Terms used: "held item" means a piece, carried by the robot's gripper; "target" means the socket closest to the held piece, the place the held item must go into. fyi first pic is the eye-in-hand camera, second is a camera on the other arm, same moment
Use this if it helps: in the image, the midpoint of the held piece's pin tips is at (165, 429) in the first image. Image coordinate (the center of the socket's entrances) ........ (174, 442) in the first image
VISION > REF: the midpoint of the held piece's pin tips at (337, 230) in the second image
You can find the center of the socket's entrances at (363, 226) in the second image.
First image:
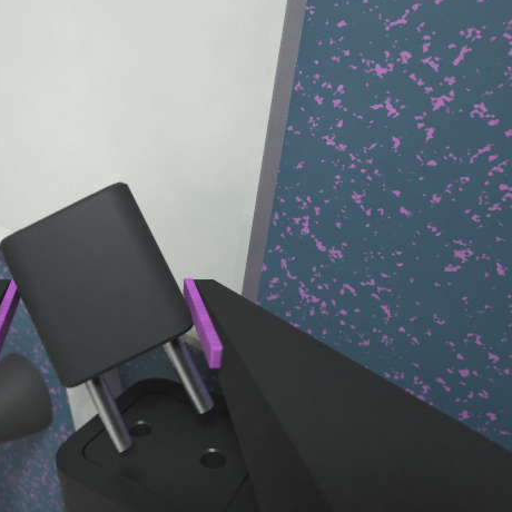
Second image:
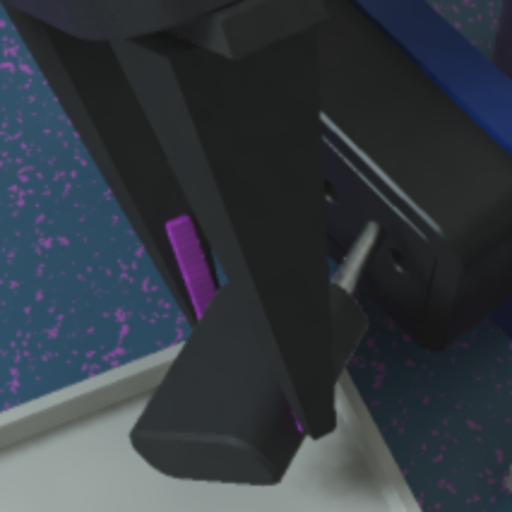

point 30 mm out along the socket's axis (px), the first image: (154, 315)
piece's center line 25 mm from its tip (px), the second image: (273, 338)
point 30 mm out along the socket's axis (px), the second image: (237, 319)
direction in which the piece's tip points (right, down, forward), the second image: [0.45, -0.79, 0.41]
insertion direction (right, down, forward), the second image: [0.75, -0.58, 0.31]
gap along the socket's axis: 5.8 mm
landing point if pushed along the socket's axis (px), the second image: (361, 212)
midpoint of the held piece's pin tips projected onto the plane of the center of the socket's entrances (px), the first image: (169, 454)
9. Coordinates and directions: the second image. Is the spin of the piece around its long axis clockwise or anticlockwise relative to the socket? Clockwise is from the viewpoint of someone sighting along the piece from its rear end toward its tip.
anticlockwise
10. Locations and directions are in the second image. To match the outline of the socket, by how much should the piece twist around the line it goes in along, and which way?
Clockwise, 42°.
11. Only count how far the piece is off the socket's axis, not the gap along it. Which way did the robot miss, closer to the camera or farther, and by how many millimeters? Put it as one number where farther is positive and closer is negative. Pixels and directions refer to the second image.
-2.9 mm
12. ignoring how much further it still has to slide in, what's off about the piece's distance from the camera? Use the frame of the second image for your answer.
it's too close
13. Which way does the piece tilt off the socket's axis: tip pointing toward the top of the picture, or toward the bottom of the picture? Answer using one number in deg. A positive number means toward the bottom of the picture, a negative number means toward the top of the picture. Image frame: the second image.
-20
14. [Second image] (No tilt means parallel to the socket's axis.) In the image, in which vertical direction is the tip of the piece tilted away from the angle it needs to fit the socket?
Up
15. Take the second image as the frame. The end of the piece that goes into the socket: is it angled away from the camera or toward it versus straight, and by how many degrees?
Away from the camera, 10°
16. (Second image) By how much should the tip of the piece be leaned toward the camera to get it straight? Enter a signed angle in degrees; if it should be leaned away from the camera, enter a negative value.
10°
